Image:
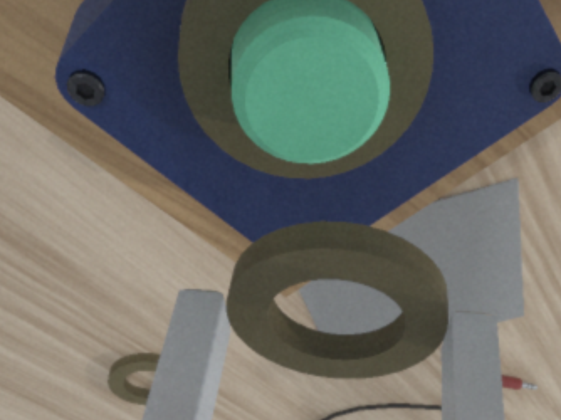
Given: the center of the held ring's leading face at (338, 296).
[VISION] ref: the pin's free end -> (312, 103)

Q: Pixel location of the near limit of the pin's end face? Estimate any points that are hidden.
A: (303, 37)

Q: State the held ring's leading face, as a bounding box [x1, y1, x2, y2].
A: [232, 220, 446, 353]

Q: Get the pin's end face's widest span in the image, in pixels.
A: 134 px

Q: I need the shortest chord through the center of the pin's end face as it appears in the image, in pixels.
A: 122 px

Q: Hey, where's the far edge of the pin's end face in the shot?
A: (320, 159)

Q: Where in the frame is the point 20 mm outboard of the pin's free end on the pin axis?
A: (324, 183)

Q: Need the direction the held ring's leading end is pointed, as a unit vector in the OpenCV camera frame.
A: [0.08, -0.83, 0.56]

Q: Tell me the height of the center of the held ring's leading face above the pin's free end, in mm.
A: 7.7 mm

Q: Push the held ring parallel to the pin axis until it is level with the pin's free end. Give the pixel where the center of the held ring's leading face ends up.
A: (334, 268)

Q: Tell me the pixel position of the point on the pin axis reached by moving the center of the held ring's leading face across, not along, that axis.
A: (316, 132)

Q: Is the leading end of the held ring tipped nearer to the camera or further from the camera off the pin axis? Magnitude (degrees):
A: Nearer, 4 degrees

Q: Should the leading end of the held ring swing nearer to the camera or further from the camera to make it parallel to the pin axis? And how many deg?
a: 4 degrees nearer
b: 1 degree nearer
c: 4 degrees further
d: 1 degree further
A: c

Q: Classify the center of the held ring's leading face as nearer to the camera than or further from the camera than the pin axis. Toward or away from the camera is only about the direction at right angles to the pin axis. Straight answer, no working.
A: Further

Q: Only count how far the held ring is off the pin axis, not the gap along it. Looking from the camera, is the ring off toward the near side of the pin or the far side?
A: Far side
